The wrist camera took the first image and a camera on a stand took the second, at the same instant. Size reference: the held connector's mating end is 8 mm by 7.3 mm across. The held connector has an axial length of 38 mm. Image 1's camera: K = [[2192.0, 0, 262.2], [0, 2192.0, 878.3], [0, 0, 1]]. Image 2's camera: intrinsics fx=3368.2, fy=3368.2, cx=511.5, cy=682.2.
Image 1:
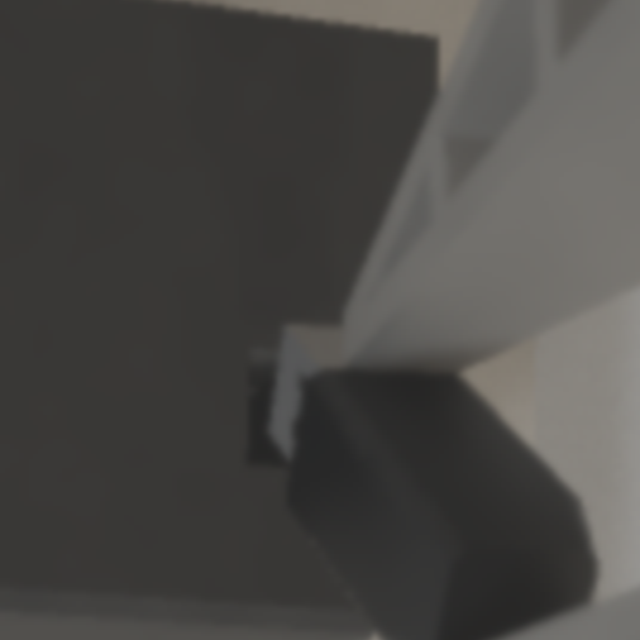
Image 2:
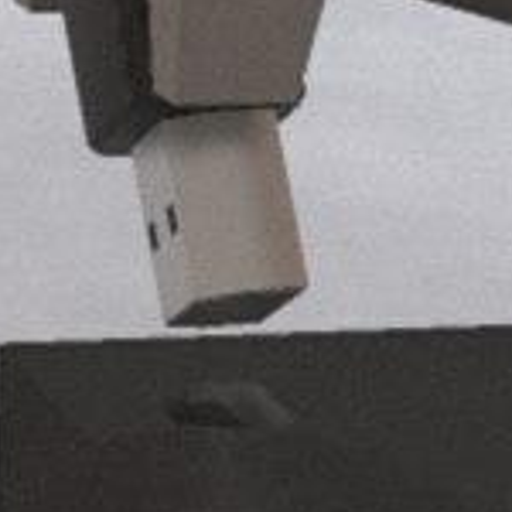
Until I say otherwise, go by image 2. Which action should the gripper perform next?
Swing the held connector's rear end 14° to the right and 30° toward the viewer, pivoting on its tip. Twist it 3° clockwise, as seen from its rear end. Move the held connector 0.8 mm away from the viewer. Then push it straight in.
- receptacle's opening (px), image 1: (299, 411)
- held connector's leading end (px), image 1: (324, 379)
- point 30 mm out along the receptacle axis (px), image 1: (438, 310)
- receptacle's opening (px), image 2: (220, 405)
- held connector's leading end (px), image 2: (233, 311)
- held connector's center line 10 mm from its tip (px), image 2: (203, 159)
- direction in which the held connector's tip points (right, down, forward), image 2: [0.19, 0.98, -0.10]
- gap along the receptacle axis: 6.5 mm
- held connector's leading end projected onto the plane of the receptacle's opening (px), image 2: (226, 410)
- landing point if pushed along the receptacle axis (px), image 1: (298, 399)

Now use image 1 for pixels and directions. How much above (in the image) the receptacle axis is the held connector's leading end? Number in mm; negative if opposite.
0.9

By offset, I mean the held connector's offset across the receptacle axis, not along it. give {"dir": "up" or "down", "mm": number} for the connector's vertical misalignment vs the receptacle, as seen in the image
{"dir": "up", "mm": 0.9}
